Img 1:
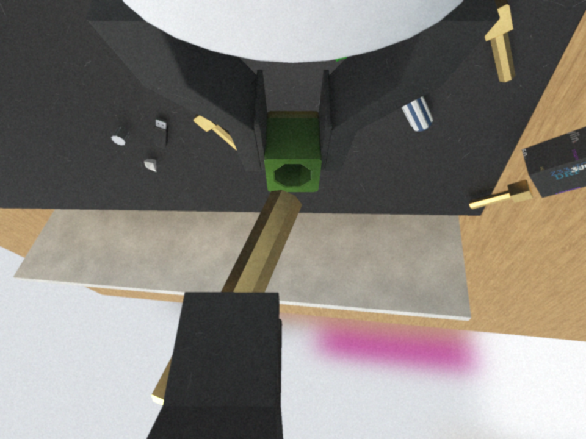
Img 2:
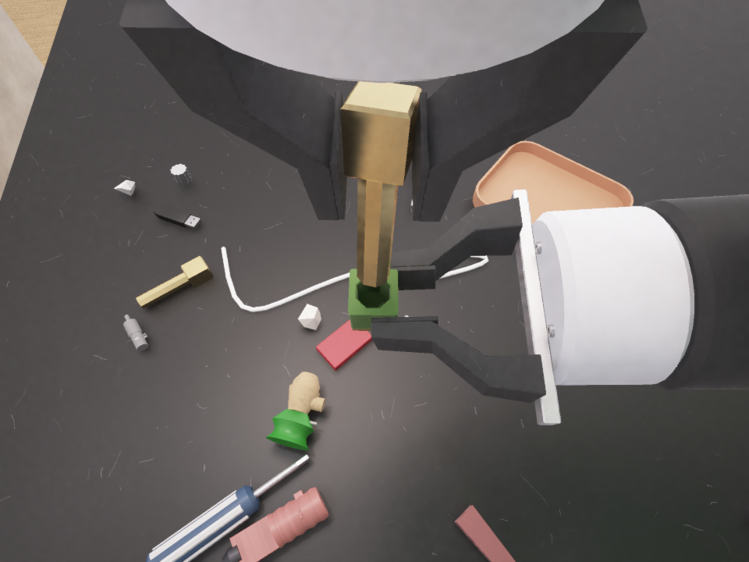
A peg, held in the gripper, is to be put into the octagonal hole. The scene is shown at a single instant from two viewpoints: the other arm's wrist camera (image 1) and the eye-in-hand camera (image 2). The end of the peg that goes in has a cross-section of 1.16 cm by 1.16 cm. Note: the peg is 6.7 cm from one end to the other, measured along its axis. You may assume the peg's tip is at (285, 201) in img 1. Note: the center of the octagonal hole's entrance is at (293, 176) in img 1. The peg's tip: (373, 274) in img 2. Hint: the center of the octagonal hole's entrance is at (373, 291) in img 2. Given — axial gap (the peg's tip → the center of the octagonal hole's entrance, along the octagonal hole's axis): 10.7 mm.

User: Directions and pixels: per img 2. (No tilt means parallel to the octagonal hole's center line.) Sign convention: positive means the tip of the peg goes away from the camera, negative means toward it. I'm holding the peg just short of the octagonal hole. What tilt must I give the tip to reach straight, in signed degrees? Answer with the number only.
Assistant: 20.1

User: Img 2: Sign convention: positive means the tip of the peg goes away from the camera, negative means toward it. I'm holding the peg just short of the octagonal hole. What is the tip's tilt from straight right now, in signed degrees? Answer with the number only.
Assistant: -20.1

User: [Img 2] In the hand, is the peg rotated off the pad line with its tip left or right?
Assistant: Left

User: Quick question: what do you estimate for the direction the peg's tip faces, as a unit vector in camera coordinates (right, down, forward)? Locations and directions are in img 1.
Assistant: [0.34, -0.80, 0.49]

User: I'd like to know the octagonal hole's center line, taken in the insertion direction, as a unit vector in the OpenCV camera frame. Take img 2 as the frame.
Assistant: [0.00, 0.38, 0.93]

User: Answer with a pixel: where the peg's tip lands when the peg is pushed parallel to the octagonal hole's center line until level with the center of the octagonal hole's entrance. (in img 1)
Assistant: (285, 176)

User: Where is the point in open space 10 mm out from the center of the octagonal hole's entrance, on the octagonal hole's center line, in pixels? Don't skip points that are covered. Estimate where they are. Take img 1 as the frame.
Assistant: (293, 199)

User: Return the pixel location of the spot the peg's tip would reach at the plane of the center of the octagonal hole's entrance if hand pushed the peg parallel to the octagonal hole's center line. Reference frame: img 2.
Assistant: (373, 285)

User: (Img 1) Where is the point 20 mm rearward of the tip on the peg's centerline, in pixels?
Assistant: (262, 249)

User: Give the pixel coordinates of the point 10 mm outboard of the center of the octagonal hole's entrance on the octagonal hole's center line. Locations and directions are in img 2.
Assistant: (373, 282)

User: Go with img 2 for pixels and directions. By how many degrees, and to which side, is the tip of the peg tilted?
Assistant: 2.6° to the left

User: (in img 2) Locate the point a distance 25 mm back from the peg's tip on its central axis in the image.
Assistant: (376, 223)

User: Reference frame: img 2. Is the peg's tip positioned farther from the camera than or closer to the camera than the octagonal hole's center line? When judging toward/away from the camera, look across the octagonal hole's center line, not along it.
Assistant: Farther

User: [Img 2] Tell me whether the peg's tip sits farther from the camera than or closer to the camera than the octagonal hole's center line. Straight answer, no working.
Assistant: Farther

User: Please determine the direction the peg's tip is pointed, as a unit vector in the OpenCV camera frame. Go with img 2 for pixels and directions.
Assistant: [-0.04, 0.67, 0.74]

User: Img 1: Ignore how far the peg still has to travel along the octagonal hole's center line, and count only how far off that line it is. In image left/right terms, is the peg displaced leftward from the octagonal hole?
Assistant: Yes

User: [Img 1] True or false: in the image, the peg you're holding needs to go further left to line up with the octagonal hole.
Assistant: False
